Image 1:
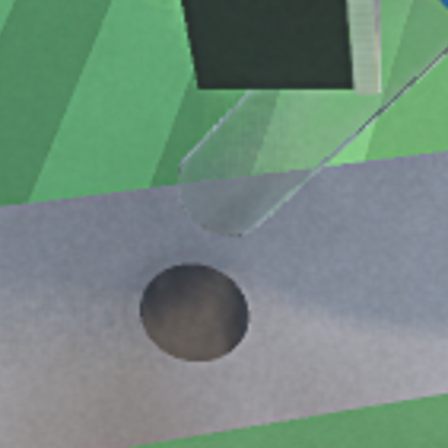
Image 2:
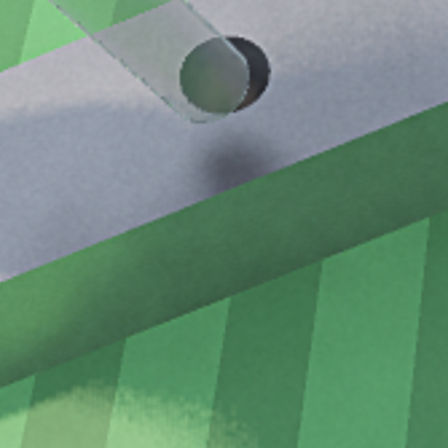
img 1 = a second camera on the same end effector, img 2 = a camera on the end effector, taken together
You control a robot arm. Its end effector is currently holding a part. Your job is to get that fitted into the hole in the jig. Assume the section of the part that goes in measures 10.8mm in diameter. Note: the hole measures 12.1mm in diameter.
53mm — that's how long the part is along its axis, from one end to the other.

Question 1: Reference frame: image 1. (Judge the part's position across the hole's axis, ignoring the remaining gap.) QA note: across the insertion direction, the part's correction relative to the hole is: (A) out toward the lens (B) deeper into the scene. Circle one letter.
A
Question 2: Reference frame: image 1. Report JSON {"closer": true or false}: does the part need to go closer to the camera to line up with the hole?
{"closer": true}
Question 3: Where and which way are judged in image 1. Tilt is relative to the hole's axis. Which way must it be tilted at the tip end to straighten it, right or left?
right
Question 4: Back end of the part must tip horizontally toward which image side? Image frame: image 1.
Left
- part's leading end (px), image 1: (218, 194)
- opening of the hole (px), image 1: (194, 312)
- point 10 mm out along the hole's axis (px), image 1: (208, 267)
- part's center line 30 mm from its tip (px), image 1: (364, 54)
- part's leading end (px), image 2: (213, 87)
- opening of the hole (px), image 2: (224, 74)
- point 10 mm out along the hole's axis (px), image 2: (212, 34)
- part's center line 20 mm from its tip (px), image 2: (132, 12)
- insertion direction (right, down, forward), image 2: [0.29, 0.51, 0.81]
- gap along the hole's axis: 11.0 mm
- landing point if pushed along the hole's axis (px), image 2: (226, 129)
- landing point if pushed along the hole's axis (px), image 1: (202, 246)
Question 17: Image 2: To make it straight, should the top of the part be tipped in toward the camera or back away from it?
It should be tipped 3 degrees in toward the camera.
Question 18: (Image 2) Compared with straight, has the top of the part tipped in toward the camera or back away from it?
It has tipped 3 degrees back away from the camera.
